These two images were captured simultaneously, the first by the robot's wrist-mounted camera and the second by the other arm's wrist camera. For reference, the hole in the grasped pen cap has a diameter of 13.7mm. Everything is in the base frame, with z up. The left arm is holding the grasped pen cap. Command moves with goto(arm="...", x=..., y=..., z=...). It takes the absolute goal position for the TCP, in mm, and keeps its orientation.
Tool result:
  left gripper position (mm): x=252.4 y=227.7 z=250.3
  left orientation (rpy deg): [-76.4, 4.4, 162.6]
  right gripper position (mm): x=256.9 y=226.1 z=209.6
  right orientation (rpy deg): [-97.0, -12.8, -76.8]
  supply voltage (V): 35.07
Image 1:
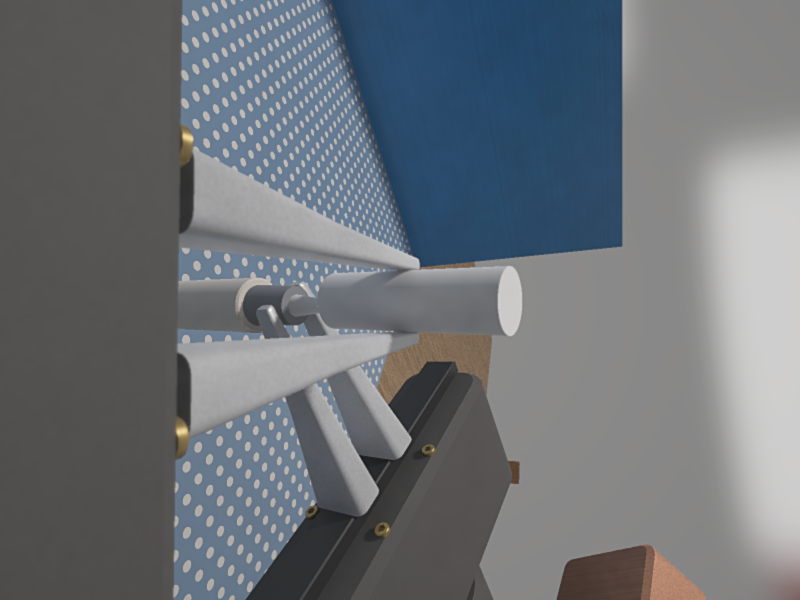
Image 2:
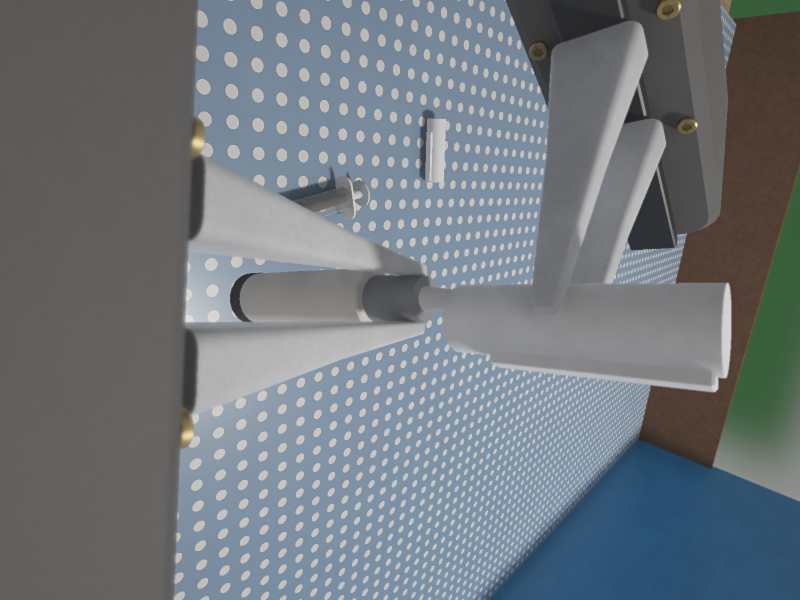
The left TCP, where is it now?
x=252.4 y=227.7 z=250.3
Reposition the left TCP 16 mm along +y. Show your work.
Now at x=252.4 y=227.7 z=250.3
Move by x=0.0 y=16.0 z=0.0
x: 252.4 + 0.0 = 252.4
y: 227.7 + 16.0 = 243.7
z: 250.3 + 0.0 = 250.3
Answer: goto(arm="left", x=252.4, y=243.7, z=250.3)
